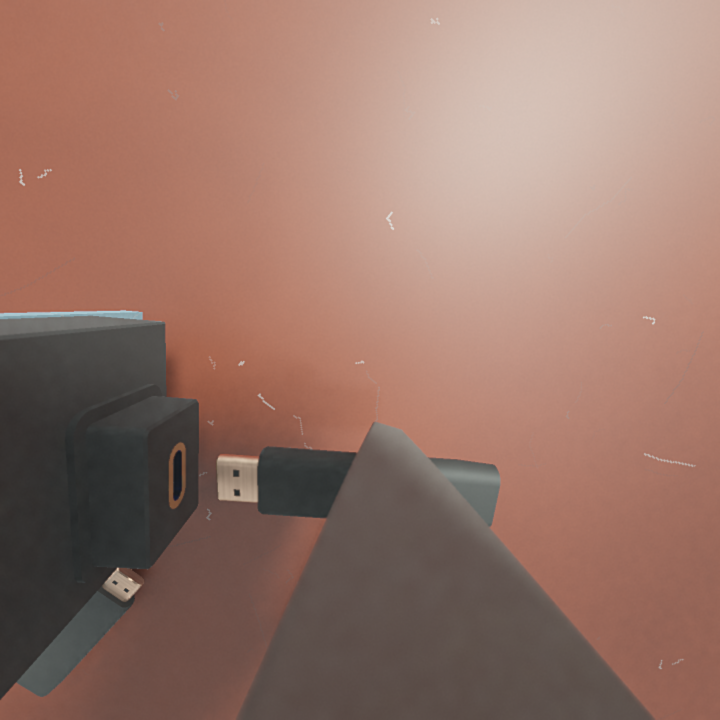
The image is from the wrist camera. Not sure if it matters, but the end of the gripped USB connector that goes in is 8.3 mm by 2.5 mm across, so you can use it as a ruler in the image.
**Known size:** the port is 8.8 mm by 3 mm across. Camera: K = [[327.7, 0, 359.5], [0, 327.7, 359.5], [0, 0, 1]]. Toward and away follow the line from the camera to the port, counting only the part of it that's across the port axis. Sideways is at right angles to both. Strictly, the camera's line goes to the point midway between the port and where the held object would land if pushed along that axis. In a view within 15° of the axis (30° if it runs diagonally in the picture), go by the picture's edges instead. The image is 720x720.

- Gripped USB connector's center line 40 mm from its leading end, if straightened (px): [457, 491]
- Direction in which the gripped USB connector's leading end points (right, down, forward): [-1.00, -0.07, -0.01]
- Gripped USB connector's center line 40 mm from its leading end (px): [460, 493]

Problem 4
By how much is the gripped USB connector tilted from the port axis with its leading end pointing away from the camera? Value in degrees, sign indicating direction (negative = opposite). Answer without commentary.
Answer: 2

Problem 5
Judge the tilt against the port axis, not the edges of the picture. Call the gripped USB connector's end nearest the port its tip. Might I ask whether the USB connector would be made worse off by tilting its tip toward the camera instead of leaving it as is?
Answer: No

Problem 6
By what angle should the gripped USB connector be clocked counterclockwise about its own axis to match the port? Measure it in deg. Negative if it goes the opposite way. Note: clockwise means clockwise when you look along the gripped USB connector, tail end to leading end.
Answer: -6

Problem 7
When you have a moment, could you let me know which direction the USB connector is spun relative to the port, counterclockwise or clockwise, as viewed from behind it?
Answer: Counterclockwise
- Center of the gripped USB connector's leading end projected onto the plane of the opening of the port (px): [175, 474]

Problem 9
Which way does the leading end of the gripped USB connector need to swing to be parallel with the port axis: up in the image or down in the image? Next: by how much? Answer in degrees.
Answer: 0°
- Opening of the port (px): [177, 475]
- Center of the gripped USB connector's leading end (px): [219, 477]

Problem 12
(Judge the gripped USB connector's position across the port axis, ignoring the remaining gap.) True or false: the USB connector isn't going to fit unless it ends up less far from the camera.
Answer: False

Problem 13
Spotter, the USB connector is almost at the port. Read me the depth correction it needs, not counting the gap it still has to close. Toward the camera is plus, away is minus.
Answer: -0.8 mm
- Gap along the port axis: 7.1 mm
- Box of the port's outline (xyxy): [172, 449, 181, 500]
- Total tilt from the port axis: 2°
